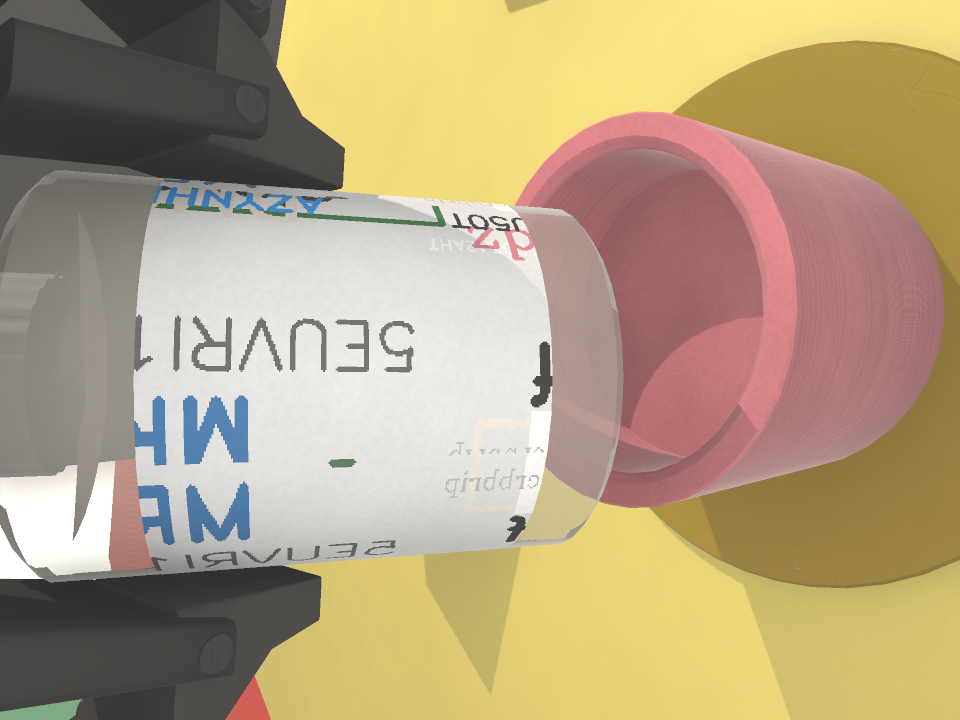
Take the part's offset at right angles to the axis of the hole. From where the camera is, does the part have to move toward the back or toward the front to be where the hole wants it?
front
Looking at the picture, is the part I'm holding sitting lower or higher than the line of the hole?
lower
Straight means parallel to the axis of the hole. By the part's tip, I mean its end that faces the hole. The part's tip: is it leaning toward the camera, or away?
toward
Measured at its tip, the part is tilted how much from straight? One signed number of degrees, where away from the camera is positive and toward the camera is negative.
-21°
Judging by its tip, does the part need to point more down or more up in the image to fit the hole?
up
